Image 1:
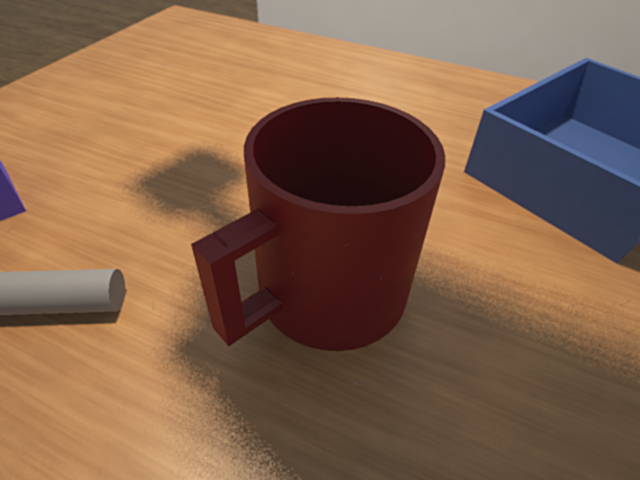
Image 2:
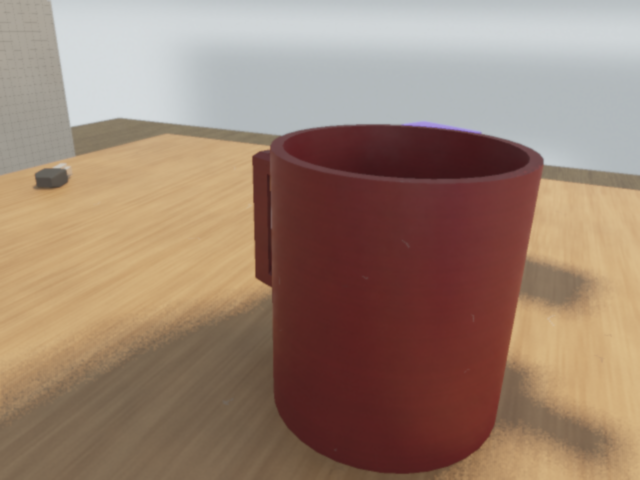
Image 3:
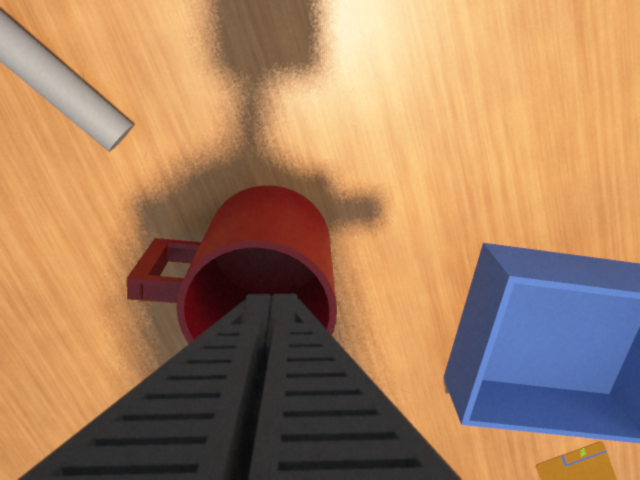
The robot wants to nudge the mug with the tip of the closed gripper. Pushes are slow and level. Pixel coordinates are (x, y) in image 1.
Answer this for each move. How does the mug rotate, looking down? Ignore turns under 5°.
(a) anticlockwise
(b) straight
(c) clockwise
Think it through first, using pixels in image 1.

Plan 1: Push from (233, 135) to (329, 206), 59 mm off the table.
Center of mass: (327, 242)
Looking along the push, its line passes 1 mm right of the center of mass.
That leaves almost no lever to turn it.
Answer: b
